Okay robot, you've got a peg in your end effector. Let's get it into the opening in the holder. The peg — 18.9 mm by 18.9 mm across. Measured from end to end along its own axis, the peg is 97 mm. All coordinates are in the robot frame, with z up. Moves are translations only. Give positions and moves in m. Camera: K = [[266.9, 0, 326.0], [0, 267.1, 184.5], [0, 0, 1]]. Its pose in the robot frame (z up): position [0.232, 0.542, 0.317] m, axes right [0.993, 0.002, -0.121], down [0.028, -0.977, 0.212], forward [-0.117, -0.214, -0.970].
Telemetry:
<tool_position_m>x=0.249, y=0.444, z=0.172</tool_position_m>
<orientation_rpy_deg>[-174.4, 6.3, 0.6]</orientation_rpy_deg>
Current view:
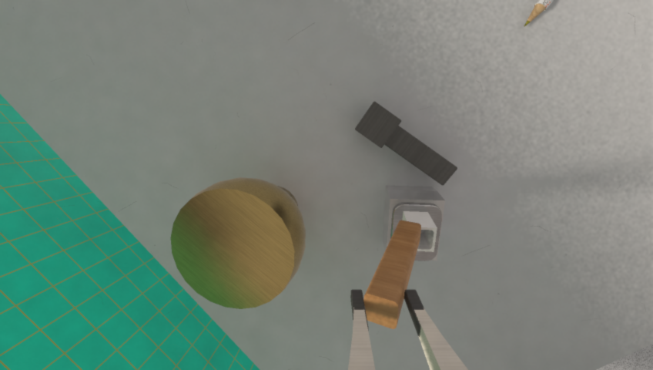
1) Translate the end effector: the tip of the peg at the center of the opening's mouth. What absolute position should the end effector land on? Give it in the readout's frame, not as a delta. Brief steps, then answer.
Now at x=0.249, y=0.444, z=0.172
Move by x=0.012, y=-0.009, z=-0.006
x: 0.249 + 0.012 = 0.261
y: 0.444 - 0.009 = 0.435
z: 0.172 - 0.006 = 0.166
So: x=0.261, y=0.435, z=0.166
